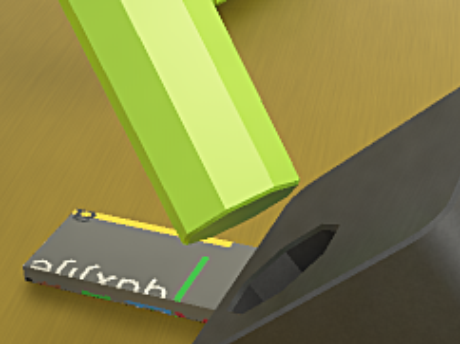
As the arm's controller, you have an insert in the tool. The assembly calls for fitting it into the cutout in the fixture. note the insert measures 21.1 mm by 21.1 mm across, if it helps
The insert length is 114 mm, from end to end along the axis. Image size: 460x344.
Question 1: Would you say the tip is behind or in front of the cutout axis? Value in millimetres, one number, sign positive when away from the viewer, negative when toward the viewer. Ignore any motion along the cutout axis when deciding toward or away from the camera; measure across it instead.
2.0

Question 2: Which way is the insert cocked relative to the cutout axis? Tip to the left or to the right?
Left

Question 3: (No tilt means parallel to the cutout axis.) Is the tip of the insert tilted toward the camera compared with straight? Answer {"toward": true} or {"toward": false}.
{"toward": true}

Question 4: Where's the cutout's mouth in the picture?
(281, 268)

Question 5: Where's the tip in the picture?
(241, 215)

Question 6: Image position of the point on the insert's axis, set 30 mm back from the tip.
(159, 50)

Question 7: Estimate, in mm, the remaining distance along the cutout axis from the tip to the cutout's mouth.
11.0 mm

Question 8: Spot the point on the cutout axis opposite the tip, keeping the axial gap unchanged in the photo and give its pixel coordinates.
(241, 218)

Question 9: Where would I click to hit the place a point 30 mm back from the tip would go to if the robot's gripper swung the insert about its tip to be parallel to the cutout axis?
(122, 65)

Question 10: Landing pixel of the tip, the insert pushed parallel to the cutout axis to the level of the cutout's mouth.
(281, 265)
